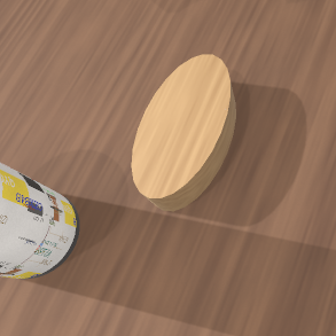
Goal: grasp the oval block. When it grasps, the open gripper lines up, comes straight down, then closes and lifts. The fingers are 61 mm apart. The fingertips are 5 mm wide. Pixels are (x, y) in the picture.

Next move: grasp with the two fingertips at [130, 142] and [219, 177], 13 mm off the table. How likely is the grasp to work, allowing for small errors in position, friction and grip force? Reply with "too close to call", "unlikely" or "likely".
likely
